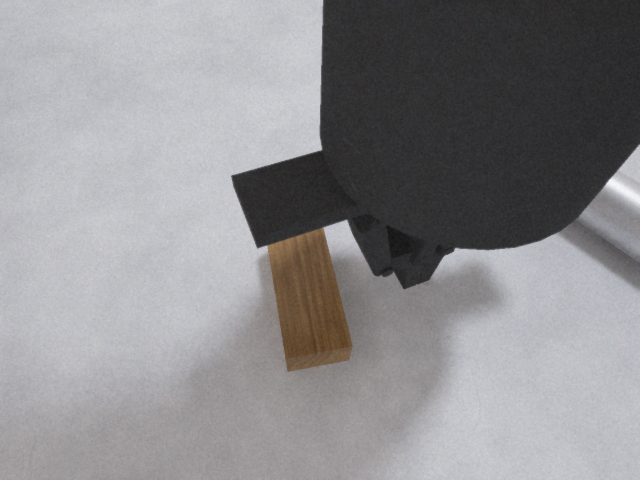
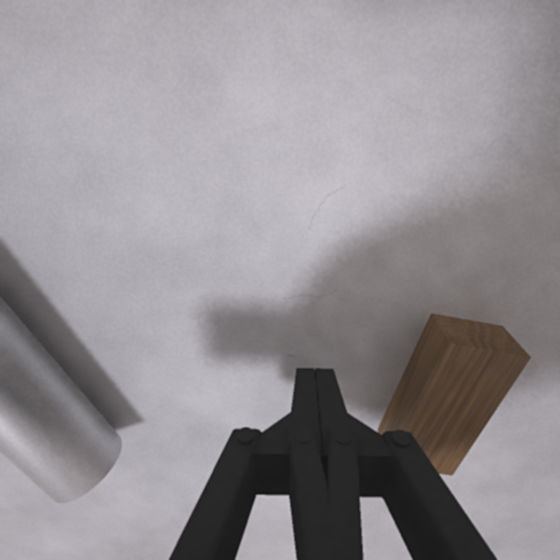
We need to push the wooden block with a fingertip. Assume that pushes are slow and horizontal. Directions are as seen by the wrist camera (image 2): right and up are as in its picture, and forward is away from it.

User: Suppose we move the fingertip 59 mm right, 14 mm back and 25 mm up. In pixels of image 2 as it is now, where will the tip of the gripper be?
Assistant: (512, 321)

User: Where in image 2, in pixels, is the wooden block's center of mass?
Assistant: (442, 398)

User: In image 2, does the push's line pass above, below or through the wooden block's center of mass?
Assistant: Above it

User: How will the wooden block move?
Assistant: It slides, and turns clockwise by about 40° (seen from above).
